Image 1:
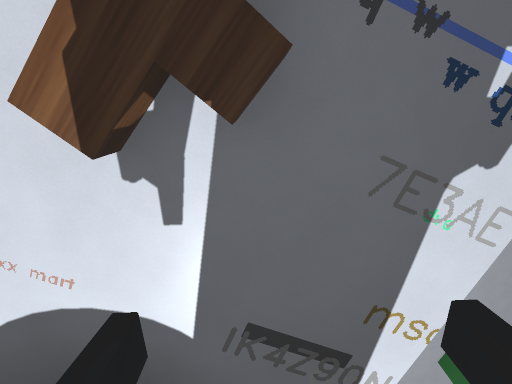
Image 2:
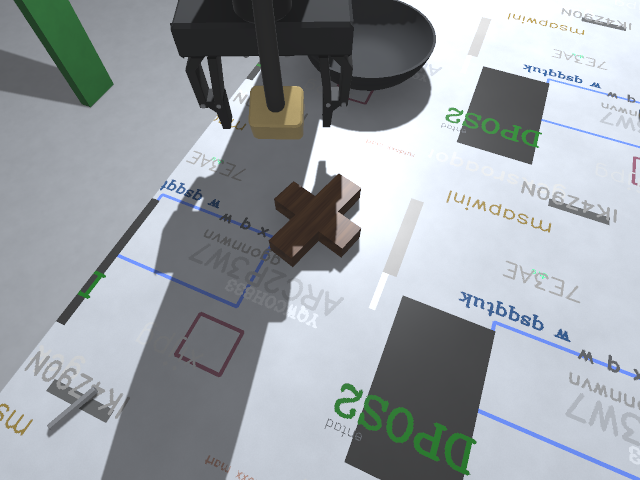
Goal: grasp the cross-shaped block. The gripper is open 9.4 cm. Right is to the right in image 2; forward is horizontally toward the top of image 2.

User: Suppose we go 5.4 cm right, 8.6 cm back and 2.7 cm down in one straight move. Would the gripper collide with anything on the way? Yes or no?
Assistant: Yes
